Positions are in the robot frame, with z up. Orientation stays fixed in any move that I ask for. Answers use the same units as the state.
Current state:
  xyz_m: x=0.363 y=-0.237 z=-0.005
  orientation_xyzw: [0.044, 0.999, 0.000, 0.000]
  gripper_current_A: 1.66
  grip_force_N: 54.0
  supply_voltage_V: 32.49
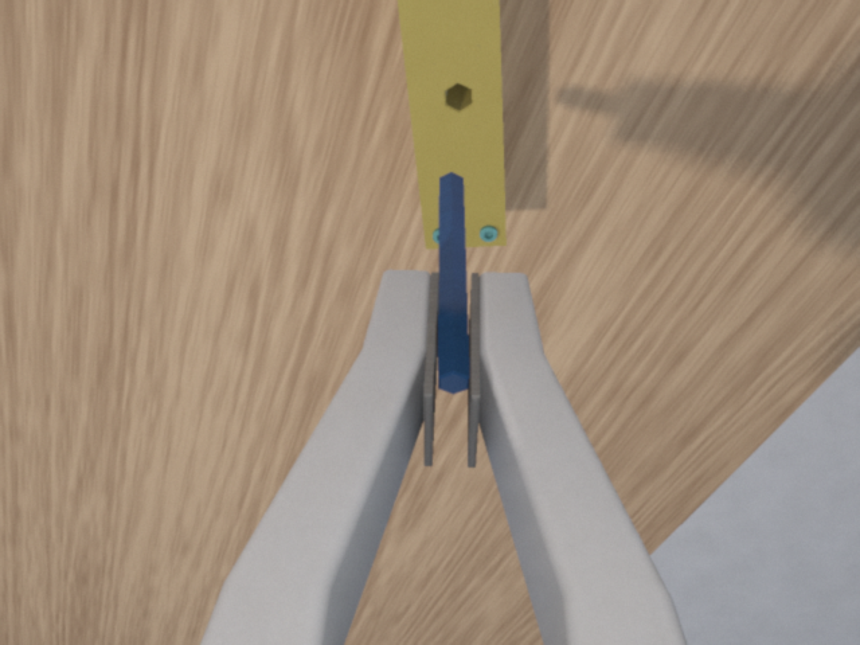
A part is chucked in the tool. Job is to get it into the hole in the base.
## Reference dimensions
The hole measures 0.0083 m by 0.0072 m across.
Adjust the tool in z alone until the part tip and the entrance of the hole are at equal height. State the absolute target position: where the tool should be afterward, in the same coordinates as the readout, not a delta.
x=0.363 y=-0.237 z=-0.037
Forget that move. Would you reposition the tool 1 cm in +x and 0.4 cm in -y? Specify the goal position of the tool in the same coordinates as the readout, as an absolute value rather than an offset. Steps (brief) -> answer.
Now at x=0.363 y=-0.237 z=-0.005
Move by x=0.010 y=-0.004 z=0.000
x: 0.363 + 0.010 = 0.373
y: -0.237 - 0.004 = -0.241
z: -0.005 + 0.000 = -0.005
Answer: x=0.373 y=-0.241 z=-0.005
